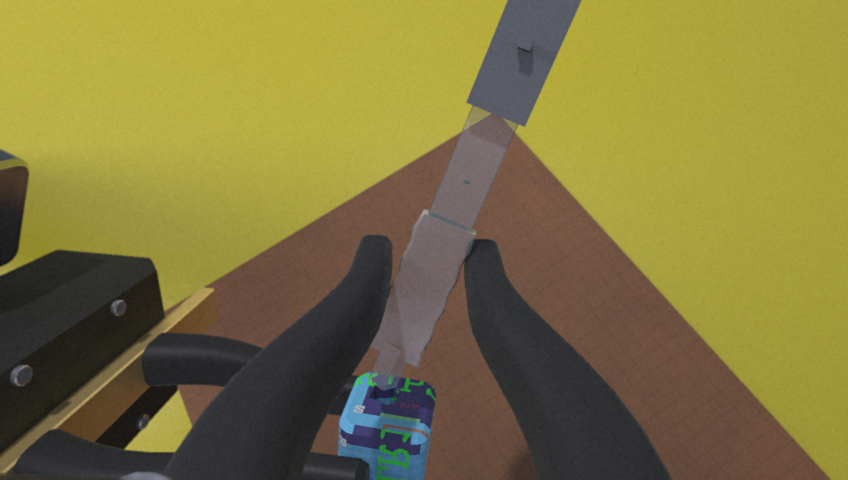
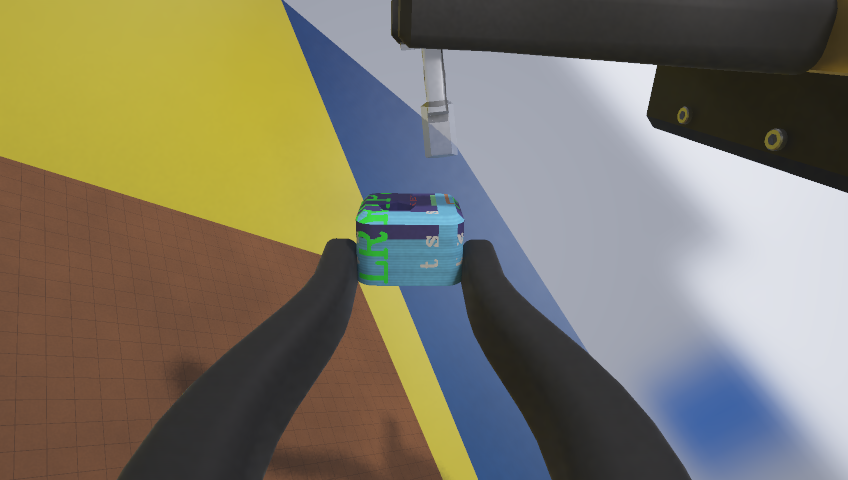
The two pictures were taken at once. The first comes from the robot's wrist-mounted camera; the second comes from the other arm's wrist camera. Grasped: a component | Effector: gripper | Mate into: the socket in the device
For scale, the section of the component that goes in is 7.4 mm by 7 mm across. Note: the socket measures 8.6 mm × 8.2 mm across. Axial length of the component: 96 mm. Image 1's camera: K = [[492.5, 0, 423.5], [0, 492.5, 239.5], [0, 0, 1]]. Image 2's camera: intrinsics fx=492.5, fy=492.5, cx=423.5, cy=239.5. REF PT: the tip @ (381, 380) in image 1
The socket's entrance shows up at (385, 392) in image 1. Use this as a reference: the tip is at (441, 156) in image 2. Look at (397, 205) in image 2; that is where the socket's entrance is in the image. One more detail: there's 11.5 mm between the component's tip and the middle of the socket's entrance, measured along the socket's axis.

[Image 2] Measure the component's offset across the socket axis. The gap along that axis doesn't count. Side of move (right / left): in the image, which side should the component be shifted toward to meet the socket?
Left
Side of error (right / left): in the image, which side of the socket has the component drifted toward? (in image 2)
Right
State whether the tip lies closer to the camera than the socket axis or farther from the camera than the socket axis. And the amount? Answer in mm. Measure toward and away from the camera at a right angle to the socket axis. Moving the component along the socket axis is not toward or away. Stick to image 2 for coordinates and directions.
farther, 0.4 mm
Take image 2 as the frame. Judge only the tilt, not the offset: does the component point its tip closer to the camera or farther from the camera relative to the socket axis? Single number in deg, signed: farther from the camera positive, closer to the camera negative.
-15
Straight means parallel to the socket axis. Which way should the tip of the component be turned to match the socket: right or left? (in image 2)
Left
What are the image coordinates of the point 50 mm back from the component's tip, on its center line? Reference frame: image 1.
(461, 193)
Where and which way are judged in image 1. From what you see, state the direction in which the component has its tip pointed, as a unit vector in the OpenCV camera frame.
[-0.37, 0.89, 0.28]
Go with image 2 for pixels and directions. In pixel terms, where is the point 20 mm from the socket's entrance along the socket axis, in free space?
(397, 117)
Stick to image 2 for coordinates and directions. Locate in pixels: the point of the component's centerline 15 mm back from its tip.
(435, 88)
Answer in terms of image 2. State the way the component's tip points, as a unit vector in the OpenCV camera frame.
[0.10, 0.99, 0.07]
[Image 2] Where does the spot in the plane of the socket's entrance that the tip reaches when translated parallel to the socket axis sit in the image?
(440, 205)
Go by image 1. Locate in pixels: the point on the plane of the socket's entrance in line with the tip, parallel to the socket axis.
(378, 418)
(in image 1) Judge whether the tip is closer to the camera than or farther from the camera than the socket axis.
closer
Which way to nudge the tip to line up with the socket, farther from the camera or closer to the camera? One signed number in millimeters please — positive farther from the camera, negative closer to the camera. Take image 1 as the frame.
+9.9
